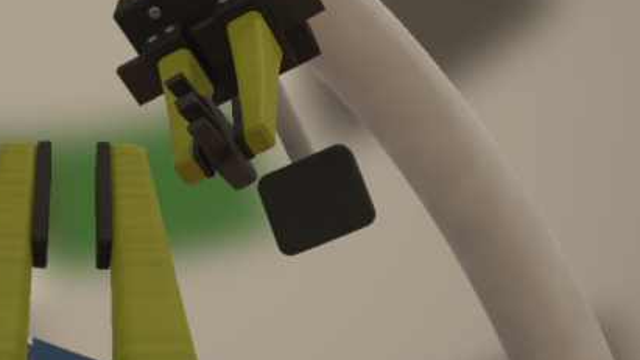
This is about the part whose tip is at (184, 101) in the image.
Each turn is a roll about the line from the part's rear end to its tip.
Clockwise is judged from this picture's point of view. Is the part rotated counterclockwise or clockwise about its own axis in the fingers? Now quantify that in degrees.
counterclockwise, 8 degrees
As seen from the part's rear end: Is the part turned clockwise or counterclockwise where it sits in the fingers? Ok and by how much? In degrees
clockwise, 8 degrees
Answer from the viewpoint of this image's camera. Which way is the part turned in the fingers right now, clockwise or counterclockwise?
counterclockwise
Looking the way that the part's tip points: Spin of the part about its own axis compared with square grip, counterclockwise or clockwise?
clockwise
